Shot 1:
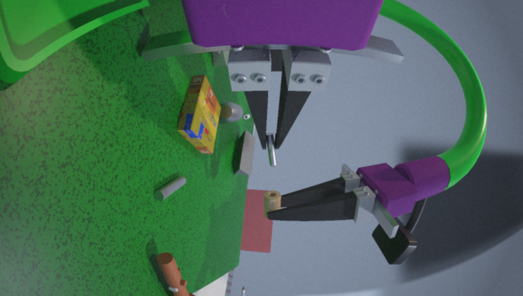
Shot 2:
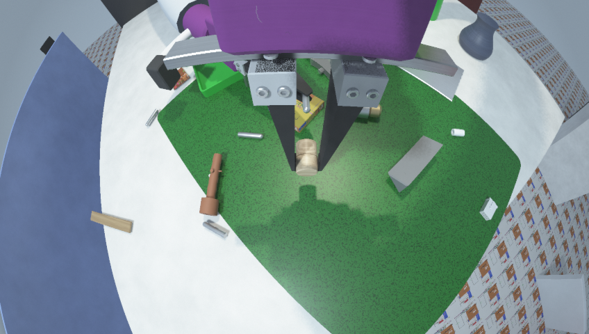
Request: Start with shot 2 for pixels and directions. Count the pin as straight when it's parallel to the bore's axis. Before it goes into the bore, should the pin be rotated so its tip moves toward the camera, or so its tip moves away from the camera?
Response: It should be rotated so its tip moves away from the camera.
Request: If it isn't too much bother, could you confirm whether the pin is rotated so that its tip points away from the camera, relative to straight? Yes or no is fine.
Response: No
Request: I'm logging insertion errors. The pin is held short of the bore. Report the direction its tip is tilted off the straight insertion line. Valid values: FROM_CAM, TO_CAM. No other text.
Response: TO_CAM
